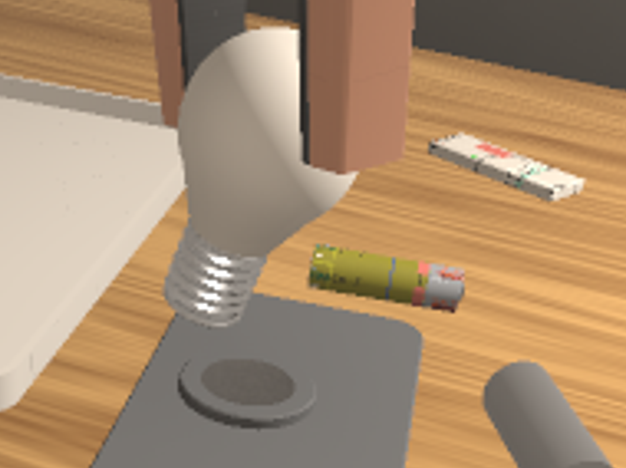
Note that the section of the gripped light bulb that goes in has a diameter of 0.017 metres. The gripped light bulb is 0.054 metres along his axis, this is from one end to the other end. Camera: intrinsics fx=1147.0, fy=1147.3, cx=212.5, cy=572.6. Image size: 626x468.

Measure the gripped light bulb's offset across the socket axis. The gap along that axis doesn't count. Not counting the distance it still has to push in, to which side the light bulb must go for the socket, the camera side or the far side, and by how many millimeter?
To the camera side, 16.5 mm.

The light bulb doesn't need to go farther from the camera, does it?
No, it doesn't.

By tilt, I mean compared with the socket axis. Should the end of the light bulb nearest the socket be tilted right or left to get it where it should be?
right

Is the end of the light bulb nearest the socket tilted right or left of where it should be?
left

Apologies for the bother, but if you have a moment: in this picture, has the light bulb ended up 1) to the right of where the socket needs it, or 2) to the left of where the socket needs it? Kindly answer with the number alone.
2

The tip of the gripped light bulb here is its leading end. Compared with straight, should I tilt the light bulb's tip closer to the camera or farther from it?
Closer to the camera.

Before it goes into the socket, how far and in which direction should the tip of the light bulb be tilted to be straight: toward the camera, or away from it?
7° toward the camera

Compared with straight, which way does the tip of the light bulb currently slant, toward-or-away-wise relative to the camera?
Away from the camera
